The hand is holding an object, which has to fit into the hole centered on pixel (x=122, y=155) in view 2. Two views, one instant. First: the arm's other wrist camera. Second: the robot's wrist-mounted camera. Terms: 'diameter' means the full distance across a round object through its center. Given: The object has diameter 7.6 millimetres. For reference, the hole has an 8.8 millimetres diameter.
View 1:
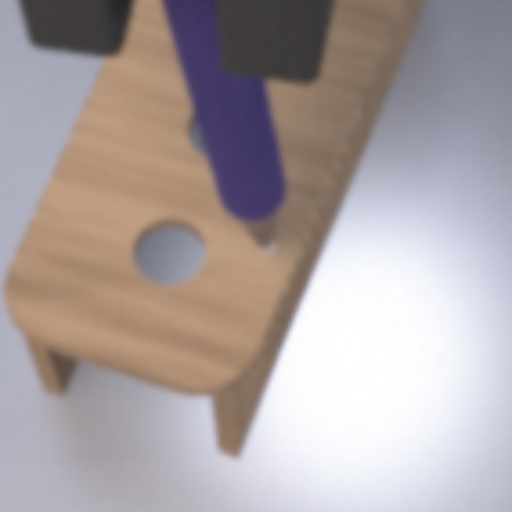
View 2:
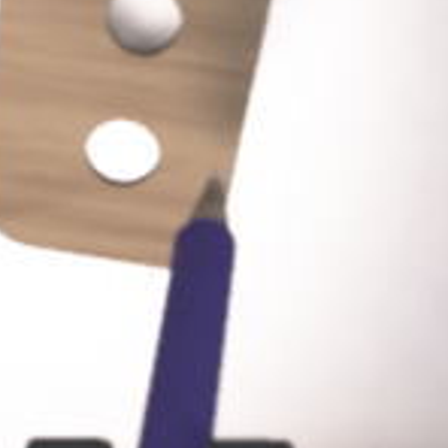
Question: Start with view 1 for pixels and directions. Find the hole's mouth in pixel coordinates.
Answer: (169, 251)
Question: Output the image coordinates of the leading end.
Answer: (268, 254)
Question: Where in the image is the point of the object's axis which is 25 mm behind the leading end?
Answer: (245, 159)
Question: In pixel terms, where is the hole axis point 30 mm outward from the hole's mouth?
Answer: (149, 125)
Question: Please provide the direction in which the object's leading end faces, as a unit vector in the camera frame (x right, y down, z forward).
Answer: [0.18, 0.28, 0.94]
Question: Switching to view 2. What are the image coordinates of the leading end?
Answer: (218, 167)
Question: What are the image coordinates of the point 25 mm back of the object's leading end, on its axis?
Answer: (200, 280)
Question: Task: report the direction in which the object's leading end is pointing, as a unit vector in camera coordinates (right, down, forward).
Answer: [0.09, -0.68, 0.73]
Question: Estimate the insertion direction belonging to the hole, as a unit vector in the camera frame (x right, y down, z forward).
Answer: [0.02, -0.64, 0.77]
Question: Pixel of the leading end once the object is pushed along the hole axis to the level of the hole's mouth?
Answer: (218, 155)
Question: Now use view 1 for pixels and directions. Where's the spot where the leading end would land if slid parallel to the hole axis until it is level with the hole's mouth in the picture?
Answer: (269, 266)
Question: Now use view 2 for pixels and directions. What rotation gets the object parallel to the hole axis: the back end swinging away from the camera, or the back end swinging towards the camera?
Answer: Towards
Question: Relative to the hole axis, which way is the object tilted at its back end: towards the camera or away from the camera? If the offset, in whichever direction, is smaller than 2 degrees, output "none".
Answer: Away
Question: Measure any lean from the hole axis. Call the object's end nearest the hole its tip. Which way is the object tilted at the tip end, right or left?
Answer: Right
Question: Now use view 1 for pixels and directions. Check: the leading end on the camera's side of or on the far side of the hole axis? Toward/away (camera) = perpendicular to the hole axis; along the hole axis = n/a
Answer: Camera's side
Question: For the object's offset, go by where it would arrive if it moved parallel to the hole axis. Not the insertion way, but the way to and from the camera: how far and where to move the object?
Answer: 3.4 mm farther from the camera
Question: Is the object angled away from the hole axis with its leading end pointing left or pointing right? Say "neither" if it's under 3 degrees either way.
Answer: Right
